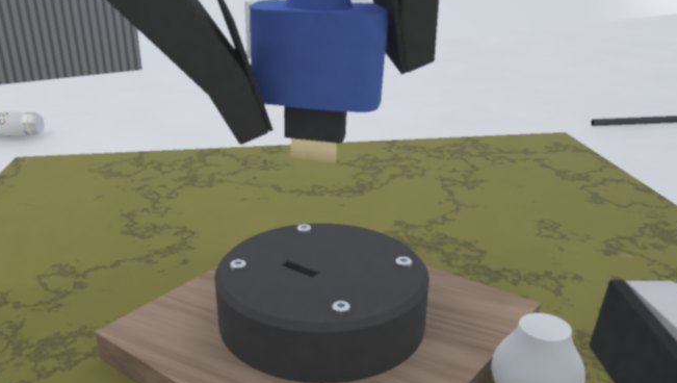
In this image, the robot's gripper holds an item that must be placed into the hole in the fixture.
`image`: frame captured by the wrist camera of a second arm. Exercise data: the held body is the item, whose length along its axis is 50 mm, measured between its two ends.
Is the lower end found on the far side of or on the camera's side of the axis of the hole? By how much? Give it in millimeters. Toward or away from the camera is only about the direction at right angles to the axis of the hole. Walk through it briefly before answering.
Lower end at [314, 158], hole at [299, 268]
Gap along the axis ≈ 44.6 mm
Pushed straight in, it lands at [315, 306]
Its miss has a component of 38.4 px towards the camera
Scale that way ≈ 1.69 px/mm
Offset = 38.4 / 1.69 = 22.7 mm
So: Camera's side, 22.7 mm
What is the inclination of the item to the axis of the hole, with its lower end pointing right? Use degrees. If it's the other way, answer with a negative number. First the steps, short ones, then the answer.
Lower end at [314, 158]
30 mm back along its center line: [317, 39]
If it were straight, that would be at [313, 37]
The difference has a component of 4.2 px right
At about 4.28 px/mm, that's 4.2 / 4.28 = 1.0 mm
Its back end leans asin(1.0 / 30) = 2° that way, so its lower end points left
So: -2
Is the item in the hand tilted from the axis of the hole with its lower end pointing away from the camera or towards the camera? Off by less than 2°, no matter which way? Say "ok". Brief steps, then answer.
Lower end at [314, 158]
30 mm back along its center line: [317, 39]
If it were straight, that would be at [313, 37]
The difference has a component of 1.3 px towards the camera
At about 0.71 px/mm, that's 1.3 / 0.71 = 1.8 mm
Its back end leans asin(1.8 / 30) = 3° that way, so its lower end points away from the camera
So: Away
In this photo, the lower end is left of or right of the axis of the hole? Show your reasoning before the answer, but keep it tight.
Lower end at [314, 158], hole at [299, 268]
Gap along the axis ≈ 44.6 mm
Pushed straight in, it lands at [315, 306]
Its miss has a component of 14.8 px right
Scale that way ≈ 3.3 px/mm
Offset = 14.8 / 3.3 = 4.5 mm
So: Right
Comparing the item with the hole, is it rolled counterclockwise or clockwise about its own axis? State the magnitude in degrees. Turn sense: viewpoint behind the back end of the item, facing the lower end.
Counterclockwise, 25°
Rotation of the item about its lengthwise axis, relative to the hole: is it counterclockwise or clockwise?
Counterclockwise
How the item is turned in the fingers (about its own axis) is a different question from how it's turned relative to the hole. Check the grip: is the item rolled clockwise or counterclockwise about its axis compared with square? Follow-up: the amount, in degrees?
Clockwise, 28°
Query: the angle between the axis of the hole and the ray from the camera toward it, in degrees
61°
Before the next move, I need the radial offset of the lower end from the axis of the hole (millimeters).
23.1 mm
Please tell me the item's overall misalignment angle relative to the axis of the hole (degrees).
4°
